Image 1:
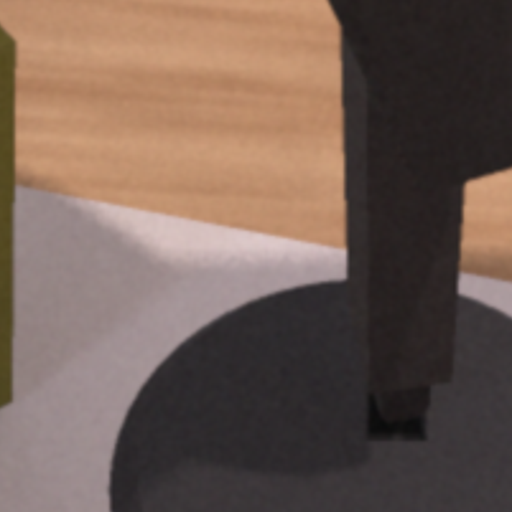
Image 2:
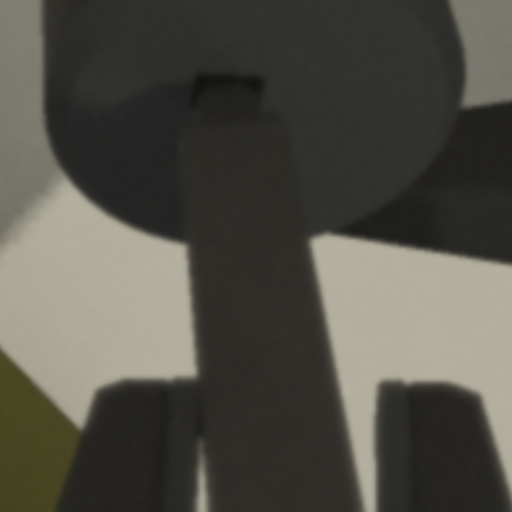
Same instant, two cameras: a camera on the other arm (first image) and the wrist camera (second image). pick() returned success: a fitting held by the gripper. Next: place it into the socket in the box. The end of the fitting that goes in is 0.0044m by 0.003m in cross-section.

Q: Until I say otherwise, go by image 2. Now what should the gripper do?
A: Roll the fitting 10.4 degrees clockwise, as seen from its rear end. Then slide it straight in.
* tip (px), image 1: [397, 403]
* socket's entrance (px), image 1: [395, 406]
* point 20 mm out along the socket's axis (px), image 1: [400, 157]
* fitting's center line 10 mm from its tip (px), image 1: [399, 286]
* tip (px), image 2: [225, 94]
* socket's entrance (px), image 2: [226, 94]
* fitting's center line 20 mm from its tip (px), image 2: [257, 324]
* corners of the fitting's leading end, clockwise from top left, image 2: [206, 87], [243, 83], [243, 102], [207, 105]
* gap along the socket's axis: 0 mm
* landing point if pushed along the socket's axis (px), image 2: [225, 93]
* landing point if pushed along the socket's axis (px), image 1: [397, 405]
